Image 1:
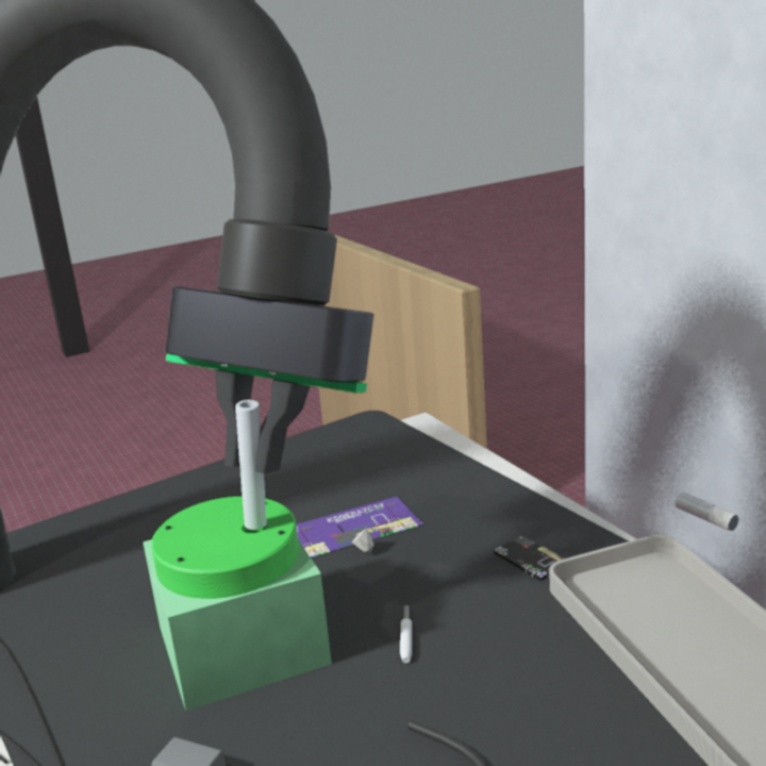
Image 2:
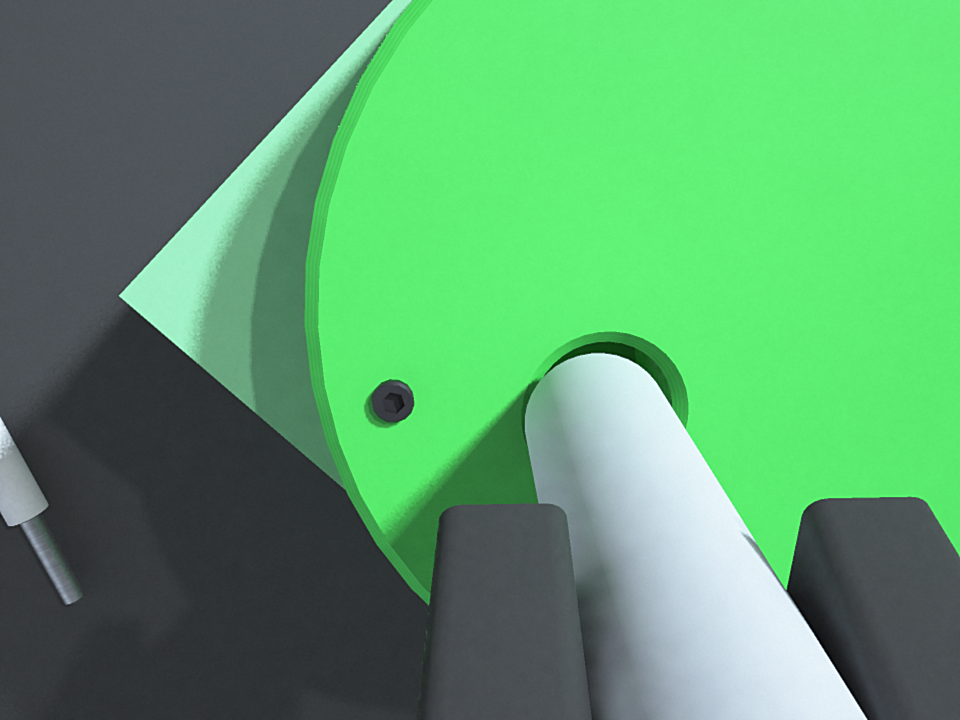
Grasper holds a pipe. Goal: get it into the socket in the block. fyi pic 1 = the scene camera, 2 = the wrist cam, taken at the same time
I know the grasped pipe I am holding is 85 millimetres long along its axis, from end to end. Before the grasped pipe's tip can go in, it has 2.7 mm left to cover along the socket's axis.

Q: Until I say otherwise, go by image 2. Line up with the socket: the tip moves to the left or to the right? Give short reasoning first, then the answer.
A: Tip at (596, 422), socket at (605, 414)
Gap along the axis ≈ 2.7 mm
Pushed straight in, it lands at (591, 415)
Its miss has a component of 14.5 px to the left
Scale that way ≈ 9.75 px/mm
Offset = 14.5 / 9.75 = 1.5 mm
Answer: right
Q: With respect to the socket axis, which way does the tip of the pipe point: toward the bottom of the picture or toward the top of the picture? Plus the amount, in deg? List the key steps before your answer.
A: Tip at (596, 422)
50 mm back along its center line: (699, 688)
If it were straight, that would be at (767, 682)
The difference has a component of 4.1 px toward the bottom of the picture
At about 15.88 px/mm, that's 4.1 / 15.88 = 0.3 mm
Its rear end leans asin(0.3 / 50) = 0° that way
Answer: 0 deg
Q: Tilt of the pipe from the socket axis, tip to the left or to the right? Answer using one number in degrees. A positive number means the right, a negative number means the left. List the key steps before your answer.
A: Tip at (596, 422)
50 mm back along its center line: (699, 688)
If it were straight, that would be at (767, 682)
The difference has a component of 66.2 px to the left
At about 17.13 px/mm, that's 66.2 / 17.13 = 3.9 mm
Its rear end leans asin(3.9 / 50) = 4° that way, so its tip points to the right
Answer: 4
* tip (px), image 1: (255, 523)
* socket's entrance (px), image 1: (254, 526)
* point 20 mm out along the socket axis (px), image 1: (250, 499)
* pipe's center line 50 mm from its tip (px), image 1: (251, 455)
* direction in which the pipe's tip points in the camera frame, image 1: [0.00, 0.92, 0.39]
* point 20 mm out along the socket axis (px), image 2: (653, 482)
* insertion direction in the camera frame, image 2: [-0.10, -0.23, 0.97]
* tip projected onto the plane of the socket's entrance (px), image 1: (256, 527)
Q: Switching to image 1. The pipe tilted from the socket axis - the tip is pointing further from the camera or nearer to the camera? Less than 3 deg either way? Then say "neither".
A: neither
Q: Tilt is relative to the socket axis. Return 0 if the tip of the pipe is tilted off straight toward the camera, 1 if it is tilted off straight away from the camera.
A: 1
